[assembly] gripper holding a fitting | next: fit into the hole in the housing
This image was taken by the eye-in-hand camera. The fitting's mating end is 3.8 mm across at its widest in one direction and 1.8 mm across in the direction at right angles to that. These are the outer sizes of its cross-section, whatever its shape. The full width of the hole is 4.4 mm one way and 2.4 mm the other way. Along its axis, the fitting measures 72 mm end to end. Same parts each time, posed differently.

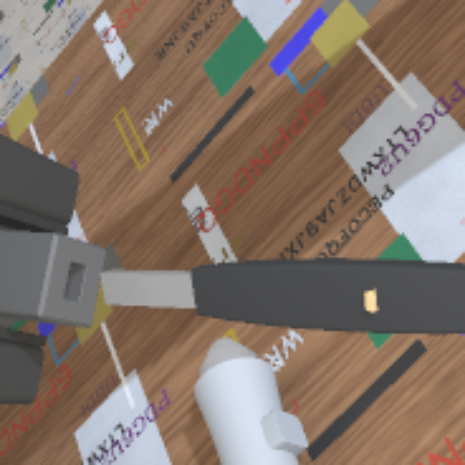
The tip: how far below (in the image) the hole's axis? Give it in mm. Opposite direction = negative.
0.3
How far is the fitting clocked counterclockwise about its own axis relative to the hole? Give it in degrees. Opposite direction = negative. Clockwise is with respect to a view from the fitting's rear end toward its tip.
24.4
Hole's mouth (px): (75, 281)
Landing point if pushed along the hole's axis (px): (84, 284)
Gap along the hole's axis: 3.9 mm

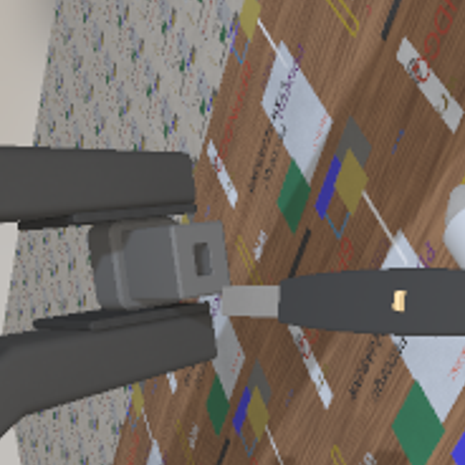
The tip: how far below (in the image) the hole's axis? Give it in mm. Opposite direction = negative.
5.7
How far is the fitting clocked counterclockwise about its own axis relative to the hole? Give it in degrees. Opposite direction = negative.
-12.7
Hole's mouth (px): (203, 259)
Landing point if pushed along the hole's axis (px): (211, 301)
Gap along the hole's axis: 4.0 mm

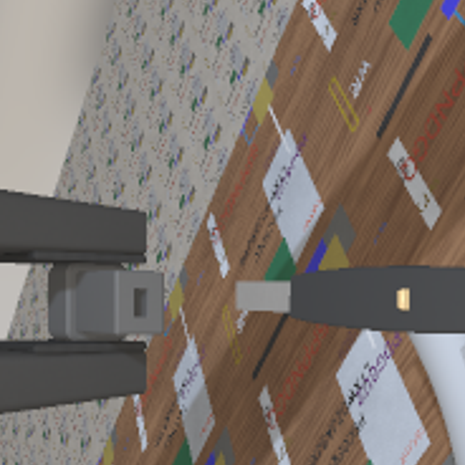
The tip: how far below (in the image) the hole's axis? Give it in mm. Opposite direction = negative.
-1.1
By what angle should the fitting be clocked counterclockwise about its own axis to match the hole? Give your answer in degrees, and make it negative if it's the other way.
0.0
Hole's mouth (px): (141, 302)
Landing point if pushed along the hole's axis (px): (147, 295)
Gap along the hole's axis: 27.9 mm

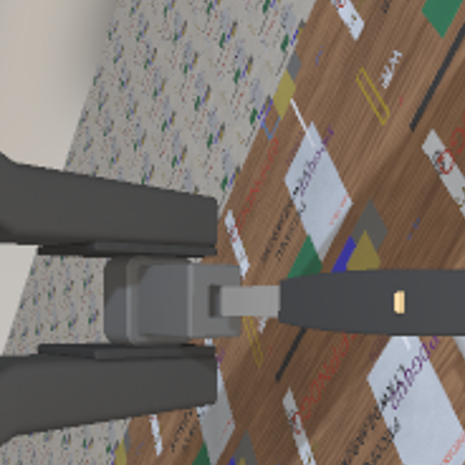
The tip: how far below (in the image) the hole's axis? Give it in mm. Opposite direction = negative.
0.0
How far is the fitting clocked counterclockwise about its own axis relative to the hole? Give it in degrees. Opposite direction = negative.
0.0
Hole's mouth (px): (216, 301)
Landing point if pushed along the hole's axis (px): (216, 301)
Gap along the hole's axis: 2.7 mm

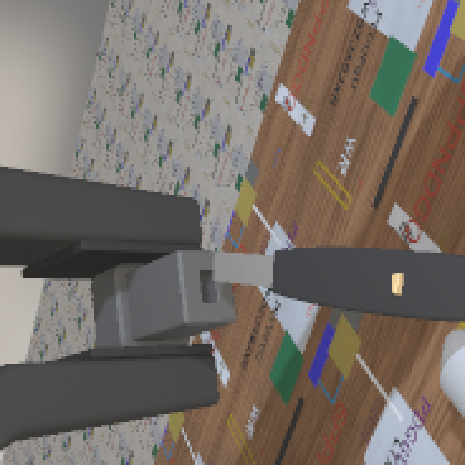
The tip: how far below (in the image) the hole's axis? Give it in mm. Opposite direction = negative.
-2.0
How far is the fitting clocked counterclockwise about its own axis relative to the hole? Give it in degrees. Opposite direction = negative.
-1.6
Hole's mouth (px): (209, 286)
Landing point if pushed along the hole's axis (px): (208, 270)
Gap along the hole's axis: 2.9 mm

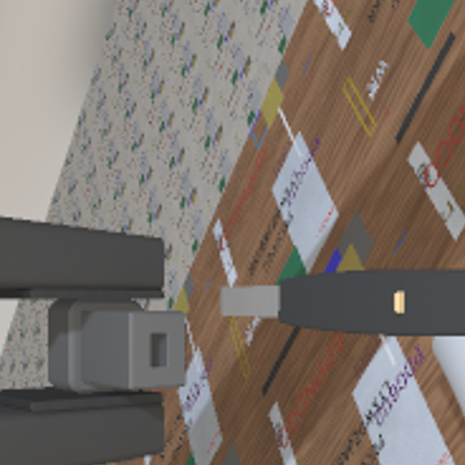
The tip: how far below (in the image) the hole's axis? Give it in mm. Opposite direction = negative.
-6.9
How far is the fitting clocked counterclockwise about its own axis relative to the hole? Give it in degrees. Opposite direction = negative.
0.0
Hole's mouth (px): (159, 350)
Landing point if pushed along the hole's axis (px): (215, 301)
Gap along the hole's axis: 3.0 mm

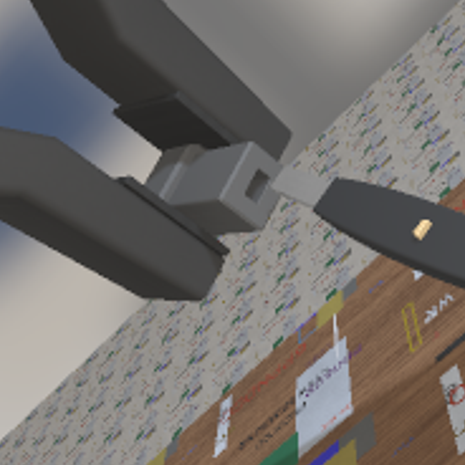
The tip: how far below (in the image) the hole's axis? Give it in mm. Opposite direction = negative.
-0.3
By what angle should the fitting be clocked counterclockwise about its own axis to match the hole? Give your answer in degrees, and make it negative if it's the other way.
0.1
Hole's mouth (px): (257, 186)
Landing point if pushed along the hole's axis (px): (268, 182)
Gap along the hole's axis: 3.3 mm

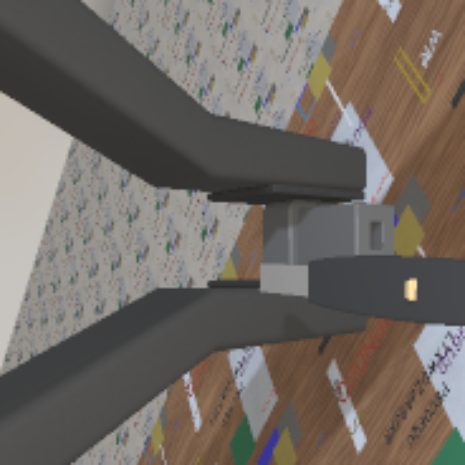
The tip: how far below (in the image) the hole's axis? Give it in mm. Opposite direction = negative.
5.2
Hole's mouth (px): (376, 235)
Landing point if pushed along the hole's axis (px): (256, 277)
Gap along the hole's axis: 2.2 mm
